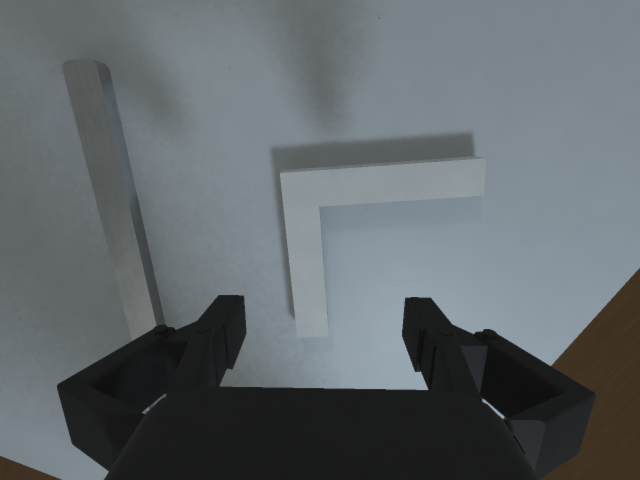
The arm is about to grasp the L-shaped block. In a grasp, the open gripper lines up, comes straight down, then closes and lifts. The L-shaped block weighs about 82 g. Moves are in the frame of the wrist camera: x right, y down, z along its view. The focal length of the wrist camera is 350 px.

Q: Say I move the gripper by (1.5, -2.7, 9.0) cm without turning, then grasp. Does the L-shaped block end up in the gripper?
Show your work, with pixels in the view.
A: Open fingertips: (293, 249) and (393, 251)
Their height above the table: 0.7 cm
Way in: a finger hits the L-shaped block at (291, 267).
Answer: No.

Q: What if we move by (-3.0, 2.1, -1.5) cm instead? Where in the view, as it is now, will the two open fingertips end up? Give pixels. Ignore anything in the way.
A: (166, 374) and (339, 377)

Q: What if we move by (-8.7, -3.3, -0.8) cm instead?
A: (39, 240) and (204, 242)

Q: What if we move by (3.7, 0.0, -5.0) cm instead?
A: (331, 348) and (562, 351)

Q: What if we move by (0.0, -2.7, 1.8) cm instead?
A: (253, 252) and (394, 254)

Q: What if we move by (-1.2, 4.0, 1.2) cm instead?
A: (225, 392) and (371, 394)

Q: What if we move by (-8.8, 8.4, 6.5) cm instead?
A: (129, 425) and (240, 427)

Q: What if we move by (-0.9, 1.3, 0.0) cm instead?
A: (225, 343) and (383, 345)
